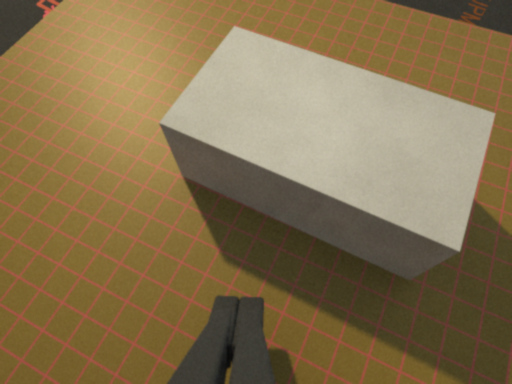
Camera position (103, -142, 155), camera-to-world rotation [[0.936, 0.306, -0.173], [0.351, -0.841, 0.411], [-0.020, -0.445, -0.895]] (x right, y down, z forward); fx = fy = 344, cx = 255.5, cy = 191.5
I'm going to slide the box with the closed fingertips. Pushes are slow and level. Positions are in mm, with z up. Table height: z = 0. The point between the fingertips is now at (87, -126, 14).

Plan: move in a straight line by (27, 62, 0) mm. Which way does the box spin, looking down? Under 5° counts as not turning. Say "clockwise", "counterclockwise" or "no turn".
counterclockwise
